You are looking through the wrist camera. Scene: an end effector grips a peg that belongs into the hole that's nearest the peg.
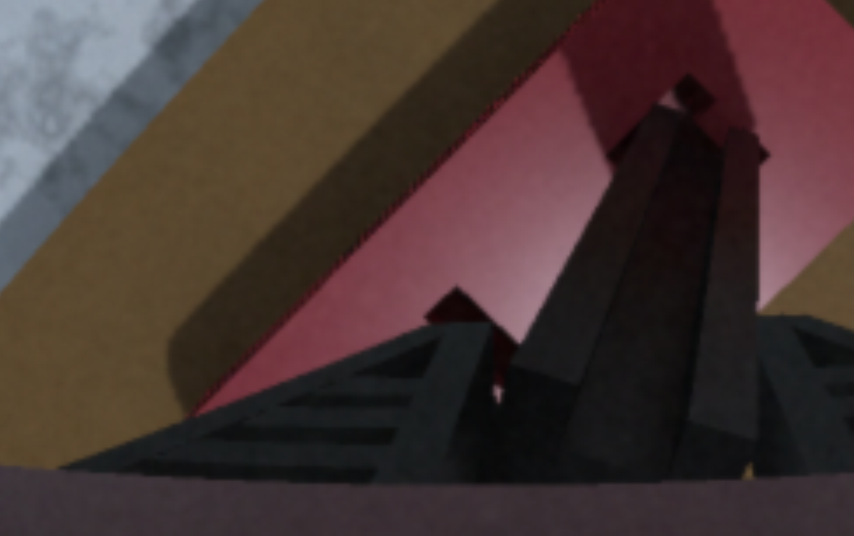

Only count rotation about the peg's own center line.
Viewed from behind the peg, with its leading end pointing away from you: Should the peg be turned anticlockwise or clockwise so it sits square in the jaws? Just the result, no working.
anticlockwise

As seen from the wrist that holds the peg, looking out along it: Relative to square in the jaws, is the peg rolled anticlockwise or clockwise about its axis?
clockwise

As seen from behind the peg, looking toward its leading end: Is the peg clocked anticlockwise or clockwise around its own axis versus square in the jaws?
clockwise
